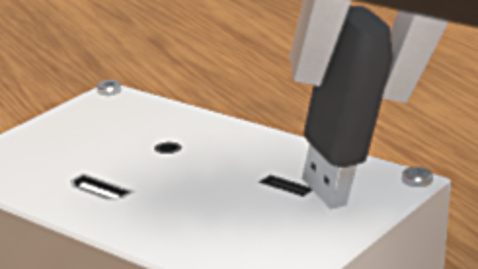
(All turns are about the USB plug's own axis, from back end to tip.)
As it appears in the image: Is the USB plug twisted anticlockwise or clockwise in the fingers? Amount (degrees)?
anticlockwise, 25.8°
